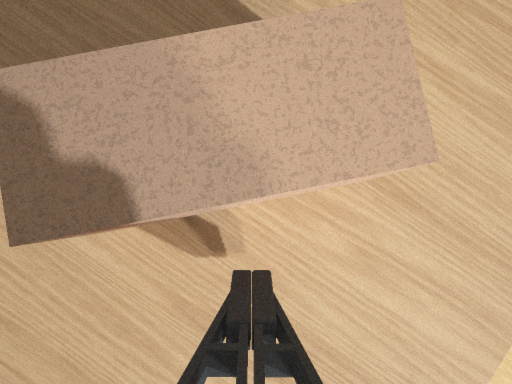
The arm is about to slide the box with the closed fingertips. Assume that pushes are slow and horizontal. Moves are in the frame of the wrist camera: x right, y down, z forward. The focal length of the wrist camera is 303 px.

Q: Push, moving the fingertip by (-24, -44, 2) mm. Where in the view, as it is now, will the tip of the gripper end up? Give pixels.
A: (193, 171)

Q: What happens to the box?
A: It slides, and turns clockwise by about 20° (seen from above).

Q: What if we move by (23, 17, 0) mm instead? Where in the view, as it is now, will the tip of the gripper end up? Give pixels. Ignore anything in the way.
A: (309, 325)
